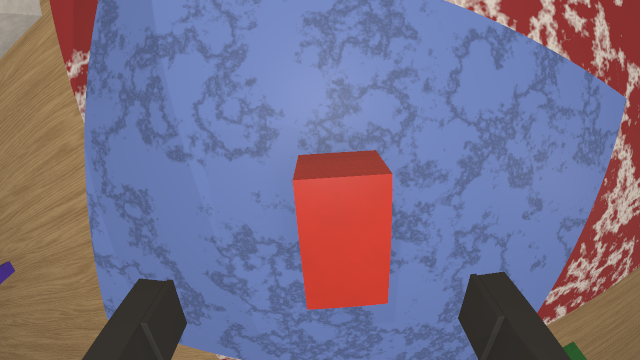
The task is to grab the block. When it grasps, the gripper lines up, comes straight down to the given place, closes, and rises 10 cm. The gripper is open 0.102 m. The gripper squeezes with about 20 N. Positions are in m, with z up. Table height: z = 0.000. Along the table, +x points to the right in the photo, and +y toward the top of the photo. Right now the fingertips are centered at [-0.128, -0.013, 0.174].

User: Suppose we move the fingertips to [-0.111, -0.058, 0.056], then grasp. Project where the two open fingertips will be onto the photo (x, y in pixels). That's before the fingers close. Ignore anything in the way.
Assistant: [272, 245] and [409, 241]

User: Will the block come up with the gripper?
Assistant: Yes
